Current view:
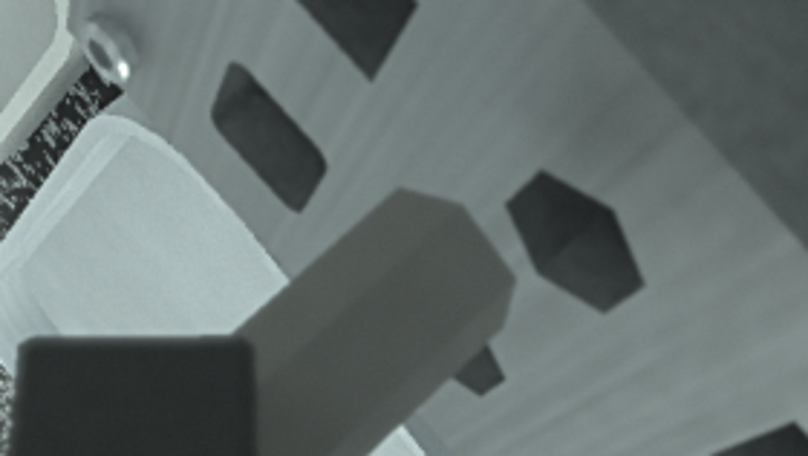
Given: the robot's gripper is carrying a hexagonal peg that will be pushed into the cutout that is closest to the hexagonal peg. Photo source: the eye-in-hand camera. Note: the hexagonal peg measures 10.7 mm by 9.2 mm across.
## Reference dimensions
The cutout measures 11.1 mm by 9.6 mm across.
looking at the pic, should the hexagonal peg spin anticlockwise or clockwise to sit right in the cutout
clockwise
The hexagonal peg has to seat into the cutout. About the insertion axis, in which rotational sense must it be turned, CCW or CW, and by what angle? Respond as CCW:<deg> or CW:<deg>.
CW:19
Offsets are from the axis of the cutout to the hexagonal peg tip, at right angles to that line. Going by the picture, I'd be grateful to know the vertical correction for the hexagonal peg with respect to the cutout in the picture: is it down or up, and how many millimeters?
Down, 4.4 mm
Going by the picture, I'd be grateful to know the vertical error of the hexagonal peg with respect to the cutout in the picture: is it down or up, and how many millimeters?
Up, 4.4 mm
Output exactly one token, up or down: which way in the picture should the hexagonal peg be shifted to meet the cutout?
down
